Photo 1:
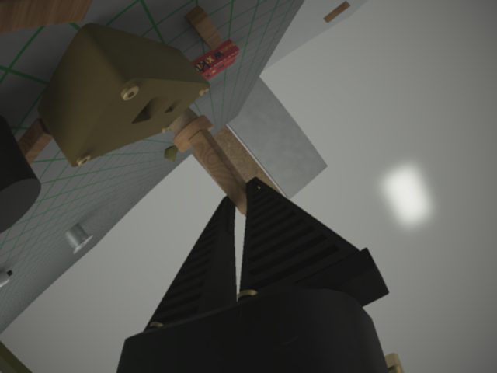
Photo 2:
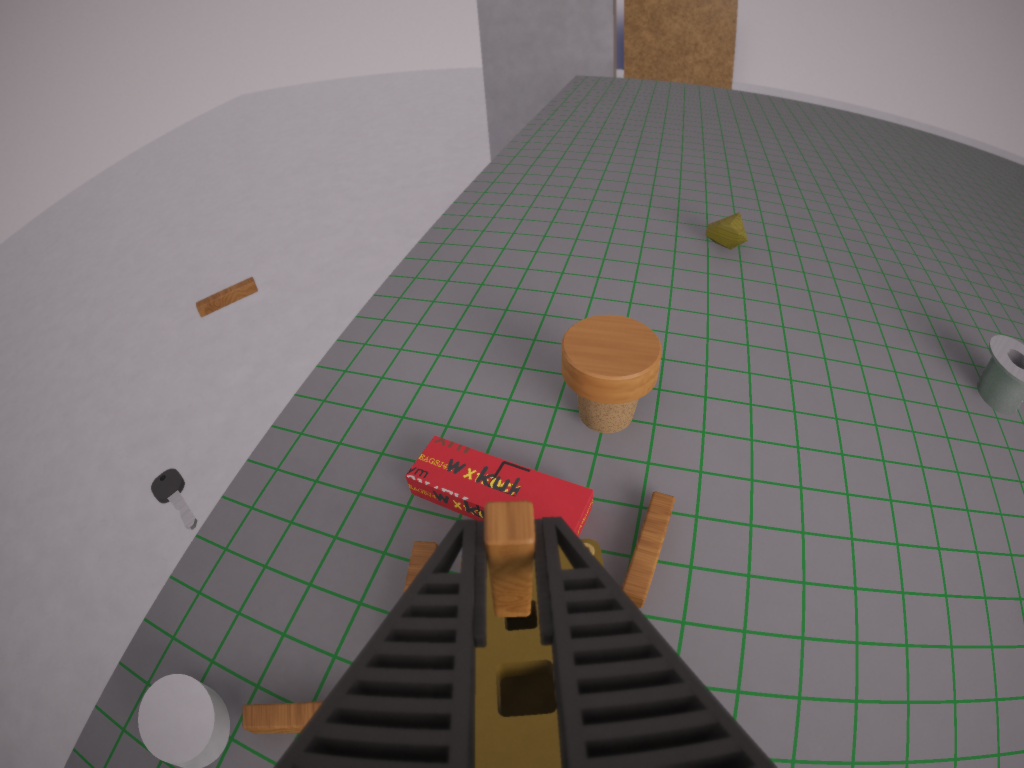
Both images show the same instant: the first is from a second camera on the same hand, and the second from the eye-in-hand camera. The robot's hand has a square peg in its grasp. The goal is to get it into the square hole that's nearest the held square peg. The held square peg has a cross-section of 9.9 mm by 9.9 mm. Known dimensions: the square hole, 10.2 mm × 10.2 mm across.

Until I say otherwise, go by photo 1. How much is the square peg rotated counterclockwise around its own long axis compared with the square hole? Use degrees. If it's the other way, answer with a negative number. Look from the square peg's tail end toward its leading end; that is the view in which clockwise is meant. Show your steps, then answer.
Across its leading end, its midline runs from (191, 138) to (203, 128)
Matched to the square hole, that would run from (191, 138) to (202, 129)
So it's rolled about 2° clockwise
Answer: -2
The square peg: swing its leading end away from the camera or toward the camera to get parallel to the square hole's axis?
Toward
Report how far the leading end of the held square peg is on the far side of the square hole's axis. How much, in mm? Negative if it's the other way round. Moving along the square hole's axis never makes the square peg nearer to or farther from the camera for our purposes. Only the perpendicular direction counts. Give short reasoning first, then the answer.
Photo 1: leading end at (197, 133), square hole at (174, 106)
Photo 2: leading end at (512, 600), square hole at (520, 614)
Let g be the gap along the axis, d the offset away from photo 1's camera, and s the offset to the right in photo 1
s ≈ -0.1 mm
In photo 1 it looks 19.2 mm out along the axis: 0.97 g + 0.26 d = 19.2
In photo 2 it looks 4.1 mm out along the axis: 0.37 g + 0.84 d + 0.39 s = 4.1
Solving: g = 20.9 mm, d = -4.3 mm
Answer: -4.3
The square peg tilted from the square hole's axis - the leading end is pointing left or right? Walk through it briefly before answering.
Leading end at (197, 133)
30 mm back along its center line: (230, 179)
If it were straight, that would be at (233, 176)
The difference has a component of 4.0 px left
At about 1.88 px/mm, that's 4.0 / 1.88 = 2.1 mm
Its tail end leans asin(2.1 / 30) = 4° that way, so its leading end points right
Answer: Right
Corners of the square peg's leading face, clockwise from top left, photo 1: (187, 139), (200, 129), (205, 128), (194, 137)
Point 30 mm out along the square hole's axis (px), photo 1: (208, 146)
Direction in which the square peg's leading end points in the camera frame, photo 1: [-0.58, -0.80, -0.14]
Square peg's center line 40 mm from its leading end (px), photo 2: (509, 540)
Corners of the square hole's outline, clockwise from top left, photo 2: (503, 601), (535, 598), (537, 627), (505, 630)
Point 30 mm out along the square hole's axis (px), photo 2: (514, 573)
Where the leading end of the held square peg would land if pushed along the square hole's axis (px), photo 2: (516, 626)
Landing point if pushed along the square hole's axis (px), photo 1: (172, 104)
